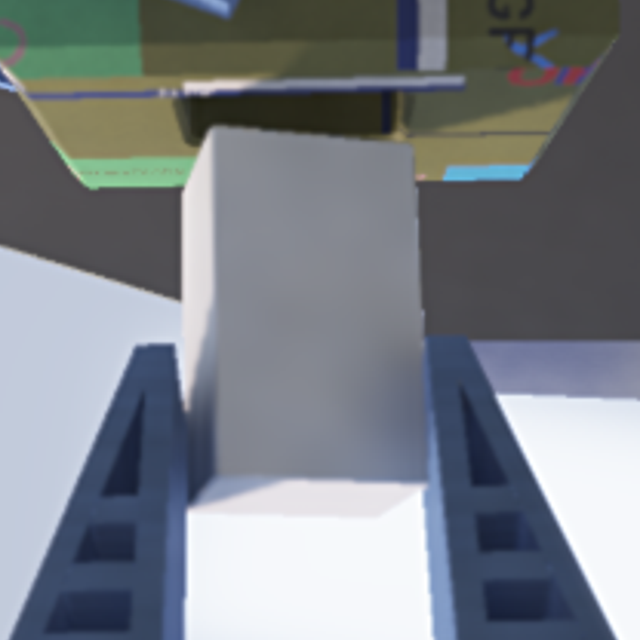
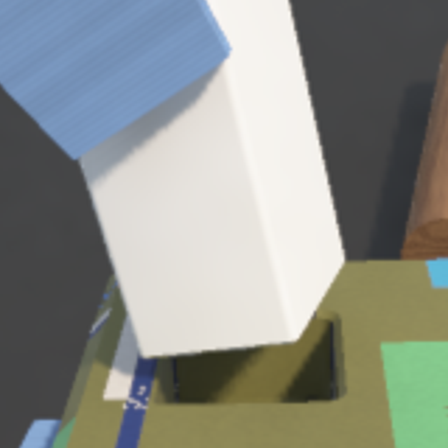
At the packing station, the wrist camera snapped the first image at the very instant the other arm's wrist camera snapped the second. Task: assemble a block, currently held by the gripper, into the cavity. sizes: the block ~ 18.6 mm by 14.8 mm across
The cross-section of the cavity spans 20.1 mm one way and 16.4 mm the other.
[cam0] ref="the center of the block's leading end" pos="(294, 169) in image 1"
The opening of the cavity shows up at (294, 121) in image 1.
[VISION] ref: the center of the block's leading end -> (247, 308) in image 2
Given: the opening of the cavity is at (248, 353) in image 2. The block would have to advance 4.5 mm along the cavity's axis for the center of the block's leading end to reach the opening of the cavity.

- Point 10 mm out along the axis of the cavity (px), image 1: (296, 227)
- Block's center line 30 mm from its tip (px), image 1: (303, 483)
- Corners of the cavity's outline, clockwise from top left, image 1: (178, 97), (409, 92), (397, 141), (192, 146)
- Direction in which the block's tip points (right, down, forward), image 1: [-0.02, -0.97, 0.24]
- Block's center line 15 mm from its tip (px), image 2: (205, 148)
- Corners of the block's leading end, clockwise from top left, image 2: (204, 278), (346, 260), (297, 343), (139, 360)
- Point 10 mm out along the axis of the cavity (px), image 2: (244, 250)
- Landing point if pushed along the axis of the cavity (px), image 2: (249, 353)
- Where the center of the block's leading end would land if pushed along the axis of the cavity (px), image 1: (293, 121)
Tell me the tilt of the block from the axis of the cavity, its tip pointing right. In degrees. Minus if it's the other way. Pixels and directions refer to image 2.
12
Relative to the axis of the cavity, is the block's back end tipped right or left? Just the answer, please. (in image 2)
Left
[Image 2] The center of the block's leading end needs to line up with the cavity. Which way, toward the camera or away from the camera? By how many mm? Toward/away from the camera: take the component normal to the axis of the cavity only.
Away, 0.1 mm
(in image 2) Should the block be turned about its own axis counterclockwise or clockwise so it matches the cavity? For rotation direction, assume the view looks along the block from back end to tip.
Counterclockwise
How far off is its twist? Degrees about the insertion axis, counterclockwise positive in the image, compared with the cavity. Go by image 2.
-15
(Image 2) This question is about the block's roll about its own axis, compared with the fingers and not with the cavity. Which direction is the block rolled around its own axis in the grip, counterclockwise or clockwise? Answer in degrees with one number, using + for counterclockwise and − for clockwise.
-15
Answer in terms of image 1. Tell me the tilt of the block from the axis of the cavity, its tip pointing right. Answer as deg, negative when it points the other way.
-1
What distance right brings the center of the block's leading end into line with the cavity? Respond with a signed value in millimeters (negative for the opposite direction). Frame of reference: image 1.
0.0
